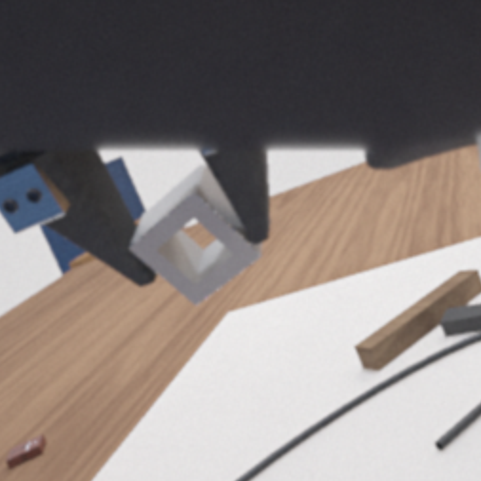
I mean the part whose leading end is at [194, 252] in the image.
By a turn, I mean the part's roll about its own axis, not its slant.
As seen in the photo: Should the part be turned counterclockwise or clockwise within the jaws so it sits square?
clockwise
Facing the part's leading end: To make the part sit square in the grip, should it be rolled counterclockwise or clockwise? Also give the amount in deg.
clockwise, 17.9°
